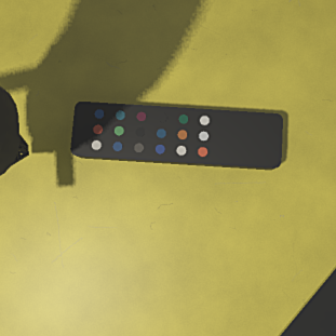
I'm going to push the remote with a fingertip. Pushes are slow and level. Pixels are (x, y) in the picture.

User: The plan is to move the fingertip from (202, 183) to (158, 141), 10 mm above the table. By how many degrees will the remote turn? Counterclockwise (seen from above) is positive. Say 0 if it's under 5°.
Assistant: -8
